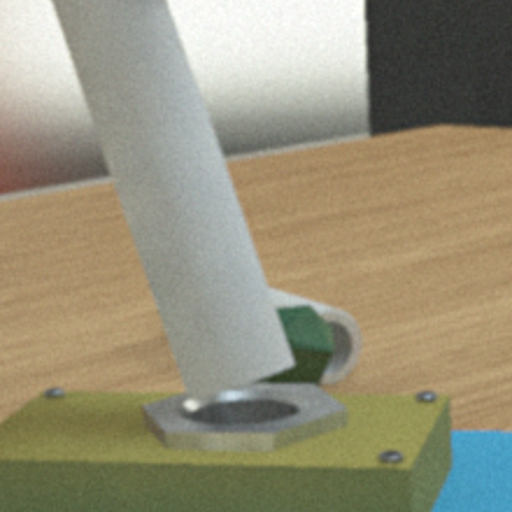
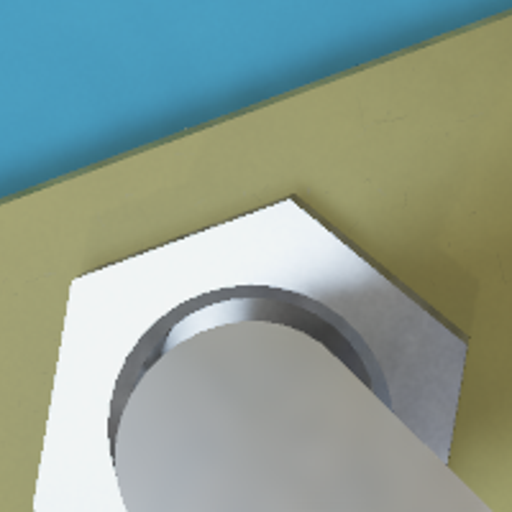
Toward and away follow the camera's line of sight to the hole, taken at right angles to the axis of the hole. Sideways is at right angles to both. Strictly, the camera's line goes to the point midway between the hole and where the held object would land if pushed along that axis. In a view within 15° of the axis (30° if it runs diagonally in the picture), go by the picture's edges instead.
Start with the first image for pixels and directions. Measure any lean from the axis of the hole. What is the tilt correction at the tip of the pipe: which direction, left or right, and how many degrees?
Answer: Left, 16°
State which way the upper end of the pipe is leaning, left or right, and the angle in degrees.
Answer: Left, 16 degrees
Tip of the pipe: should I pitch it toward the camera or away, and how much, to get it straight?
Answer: Away, 12°
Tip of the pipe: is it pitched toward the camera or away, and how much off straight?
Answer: Toward, 12°
